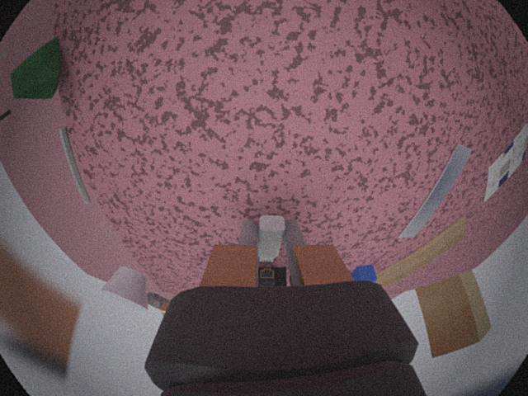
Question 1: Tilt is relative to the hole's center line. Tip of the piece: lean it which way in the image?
Right

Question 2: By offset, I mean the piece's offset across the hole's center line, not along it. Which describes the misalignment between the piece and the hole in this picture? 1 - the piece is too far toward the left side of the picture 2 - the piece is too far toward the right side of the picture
1

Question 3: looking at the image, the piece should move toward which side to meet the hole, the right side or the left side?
the right side

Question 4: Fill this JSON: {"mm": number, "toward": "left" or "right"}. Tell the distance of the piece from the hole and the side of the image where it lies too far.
{"mm": 3, "toward": "left"}

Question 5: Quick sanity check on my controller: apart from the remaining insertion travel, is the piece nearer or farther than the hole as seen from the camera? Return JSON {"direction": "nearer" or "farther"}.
{"direction": "farther"}

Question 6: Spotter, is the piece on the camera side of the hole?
No

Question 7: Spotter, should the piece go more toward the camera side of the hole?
Yes
